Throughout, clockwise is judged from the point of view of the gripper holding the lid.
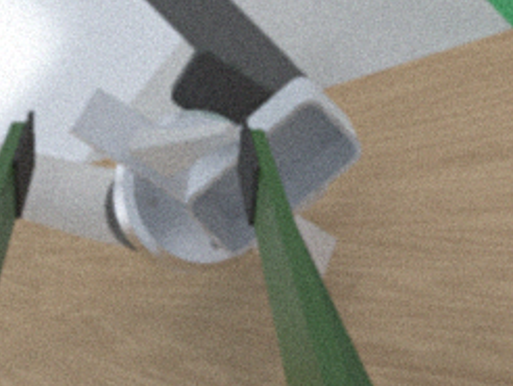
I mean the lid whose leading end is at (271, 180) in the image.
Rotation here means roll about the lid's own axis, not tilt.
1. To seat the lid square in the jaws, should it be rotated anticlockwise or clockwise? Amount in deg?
Clockwise, 13°
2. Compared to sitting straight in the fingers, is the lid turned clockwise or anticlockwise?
Anticlockwise
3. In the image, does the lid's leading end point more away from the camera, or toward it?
Toward
